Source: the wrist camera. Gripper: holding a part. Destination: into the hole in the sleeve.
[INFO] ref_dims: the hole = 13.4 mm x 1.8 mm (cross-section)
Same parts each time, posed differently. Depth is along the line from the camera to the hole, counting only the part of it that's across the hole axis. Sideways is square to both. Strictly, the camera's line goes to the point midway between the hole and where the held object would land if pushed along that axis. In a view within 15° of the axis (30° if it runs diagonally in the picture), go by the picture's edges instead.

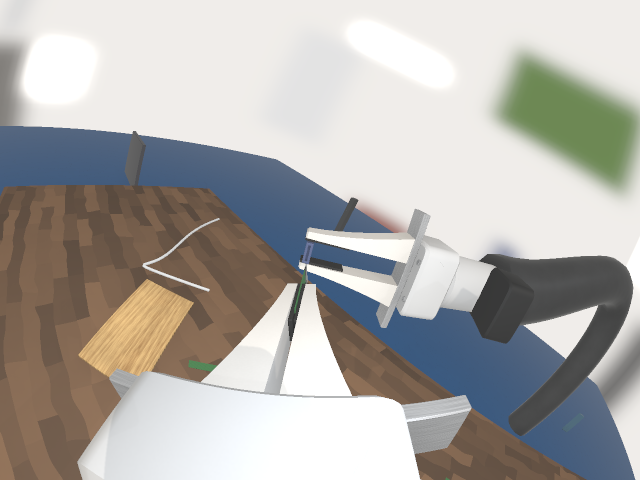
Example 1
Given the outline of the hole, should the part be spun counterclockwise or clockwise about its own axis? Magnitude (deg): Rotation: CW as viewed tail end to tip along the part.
15° clockwise
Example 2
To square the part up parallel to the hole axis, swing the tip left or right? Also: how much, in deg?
0°
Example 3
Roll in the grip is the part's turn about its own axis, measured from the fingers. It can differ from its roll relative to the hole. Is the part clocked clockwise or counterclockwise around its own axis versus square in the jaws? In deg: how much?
0°
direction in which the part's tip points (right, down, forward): [0.02, -0.27, 0.96]

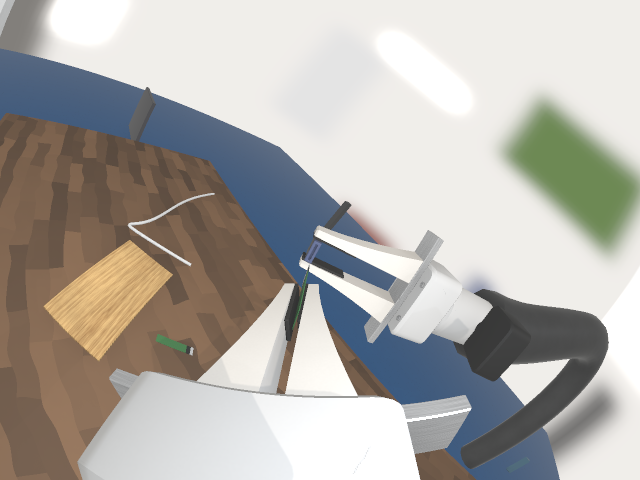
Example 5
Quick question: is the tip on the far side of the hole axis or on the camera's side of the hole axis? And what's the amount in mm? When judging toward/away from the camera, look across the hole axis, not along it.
5.8 mm to the far side
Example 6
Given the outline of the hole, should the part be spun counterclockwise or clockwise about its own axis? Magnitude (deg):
9° clockwise
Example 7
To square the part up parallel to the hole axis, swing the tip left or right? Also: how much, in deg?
0°
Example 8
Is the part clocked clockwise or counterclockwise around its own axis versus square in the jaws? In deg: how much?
19° clockwise
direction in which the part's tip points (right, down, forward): [0.02, -0.28, 0.96]

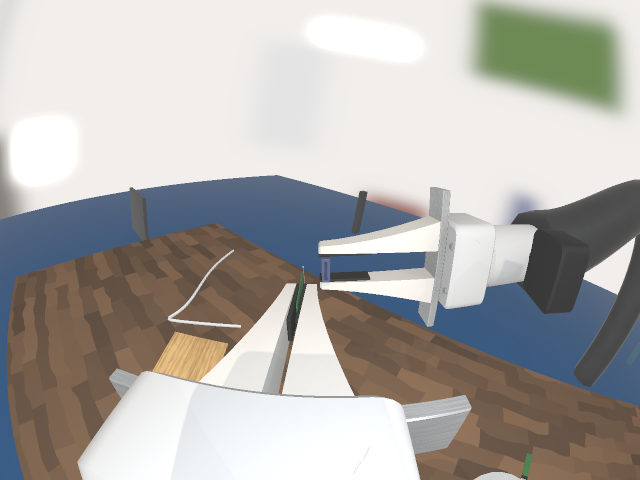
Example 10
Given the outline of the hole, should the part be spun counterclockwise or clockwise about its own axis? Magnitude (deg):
1° counterclockwise
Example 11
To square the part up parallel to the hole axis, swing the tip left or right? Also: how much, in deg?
2° right
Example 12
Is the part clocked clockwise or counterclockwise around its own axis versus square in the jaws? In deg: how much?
0°
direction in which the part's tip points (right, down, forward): [-0.03, -0.21, 0.98]

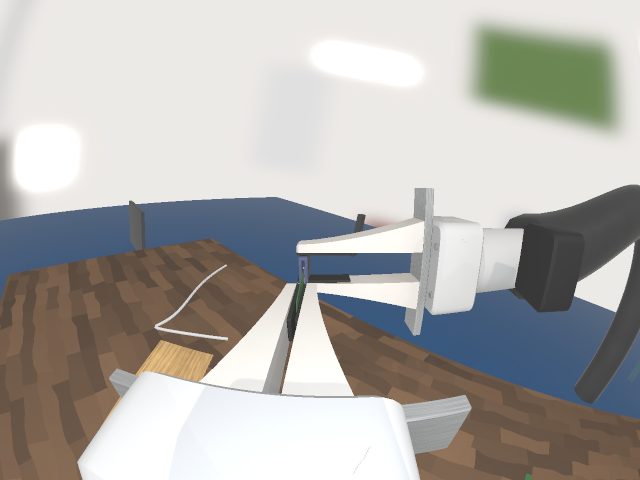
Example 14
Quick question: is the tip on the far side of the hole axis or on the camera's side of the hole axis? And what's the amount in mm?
3.3 mm to the far side
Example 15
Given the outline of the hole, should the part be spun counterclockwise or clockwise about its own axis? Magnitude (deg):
0°
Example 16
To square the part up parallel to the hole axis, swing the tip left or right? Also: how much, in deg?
2° right
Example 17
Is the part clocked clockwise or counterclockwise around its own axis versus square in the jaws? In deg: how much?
0°
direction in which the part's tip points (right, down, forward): [-0.03, -0.18, 0.98]

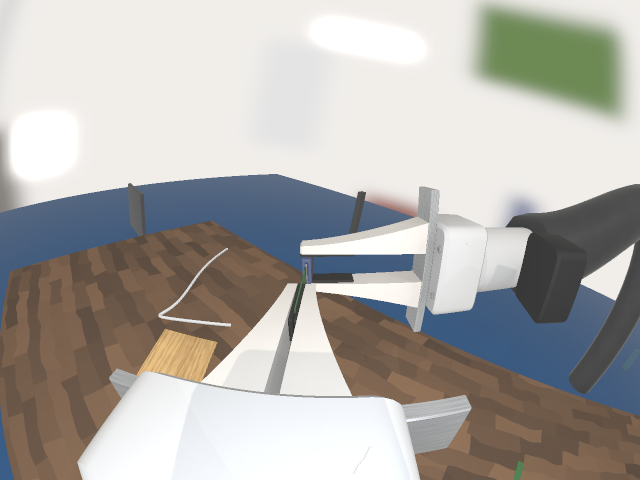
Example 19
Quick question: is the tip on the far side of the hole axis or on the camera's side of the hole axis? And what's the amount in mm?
0.0 mm
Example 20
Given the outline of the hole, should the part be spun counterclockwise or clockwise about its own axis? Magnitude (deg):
0°
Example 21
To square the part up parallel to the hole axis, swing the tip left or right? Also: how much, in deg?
0°
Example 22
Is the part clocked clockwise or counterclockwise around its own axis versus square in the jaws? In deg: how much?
0°
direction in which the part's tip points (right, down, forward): [0.02, -0.27, 0.96]

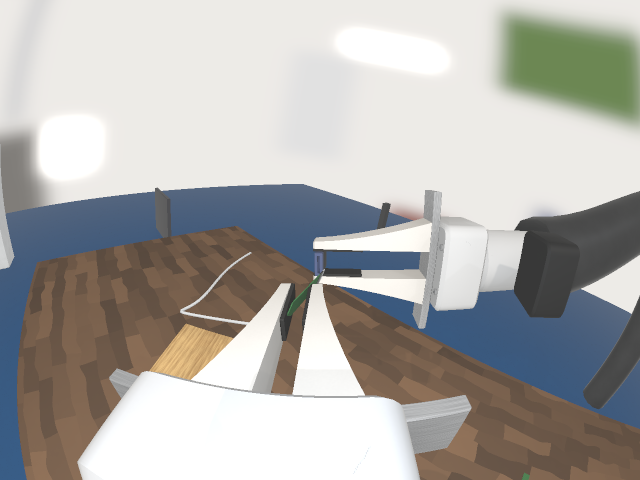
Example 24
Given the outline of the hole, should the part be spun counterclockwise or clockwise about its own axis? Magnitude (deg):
23° counterclockwise
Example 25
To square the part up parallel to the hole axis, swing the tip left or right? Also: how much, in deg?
9° left
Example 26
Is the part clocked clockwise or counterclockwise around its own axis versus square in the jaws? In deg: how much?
24° clockwise
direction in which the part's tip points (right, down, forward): [0.26, -0.16, 0.95]

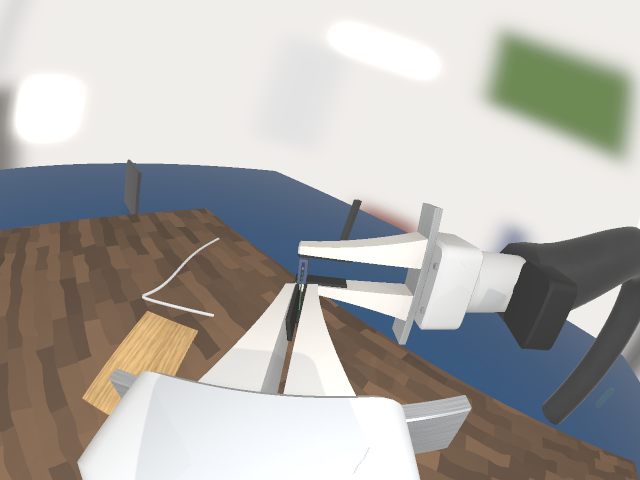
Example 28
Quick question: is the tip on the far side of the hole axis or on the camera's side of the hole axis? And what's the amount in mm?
2.5 mm to the far side
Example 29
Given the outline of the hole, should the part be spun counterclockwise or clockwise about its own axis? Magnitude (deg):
0°
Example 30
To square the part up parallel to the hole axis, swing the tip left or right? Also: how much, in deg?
3° right
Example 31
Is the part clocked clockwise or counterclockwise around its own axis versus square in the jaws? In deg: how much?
8° clockwise
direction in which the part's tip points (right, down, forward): [-0.07, -0.17, 0.98]
